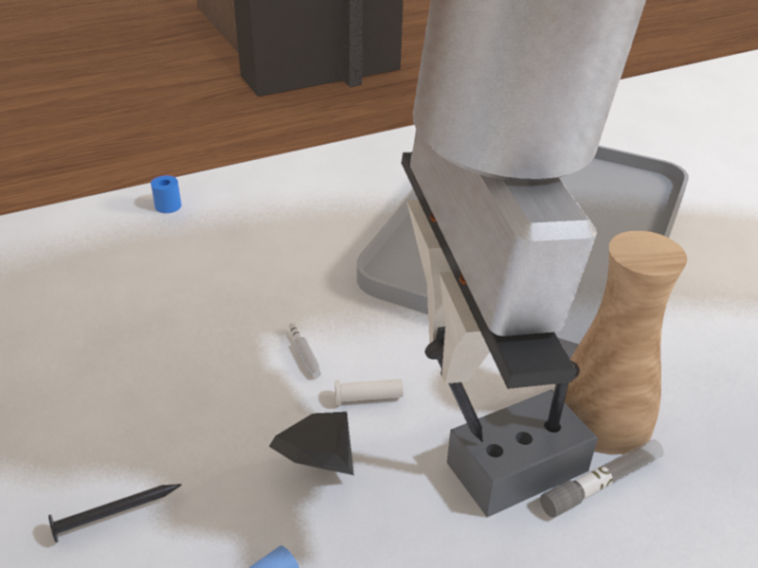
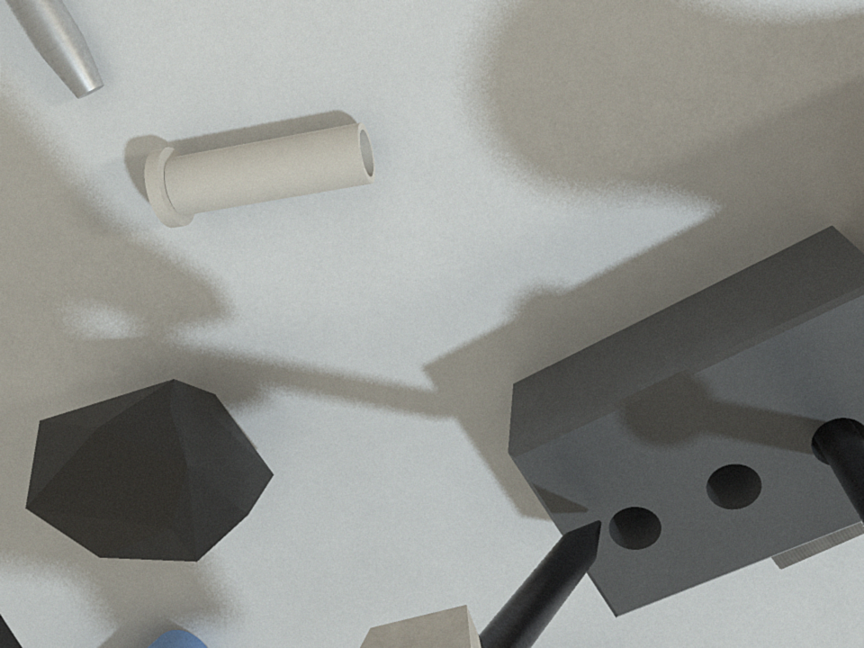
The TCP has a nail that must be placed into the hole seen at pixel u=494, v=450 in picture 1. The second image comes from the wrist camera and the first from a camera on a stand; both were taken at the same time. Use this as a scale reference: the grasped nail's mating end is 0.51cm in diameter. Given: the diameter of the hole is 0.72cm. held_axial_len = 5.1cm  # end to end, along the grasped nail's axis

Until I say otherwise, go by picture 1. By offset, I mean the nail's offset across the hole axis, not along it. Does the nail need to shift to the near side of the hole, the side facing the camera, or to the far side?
near
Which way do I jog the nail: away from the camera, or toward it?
toward
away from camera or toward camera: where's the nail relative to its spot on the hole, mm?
away from camera, 1.5 mm
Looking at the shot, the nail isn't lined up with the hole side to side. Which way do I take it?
Right
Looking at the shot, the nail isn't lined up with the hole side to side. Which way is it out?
Left
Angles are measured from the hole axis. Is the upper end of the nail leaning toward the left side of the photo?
Yes
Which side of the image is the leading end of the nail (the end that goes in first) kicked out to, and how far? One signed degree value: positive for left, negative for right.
-24°
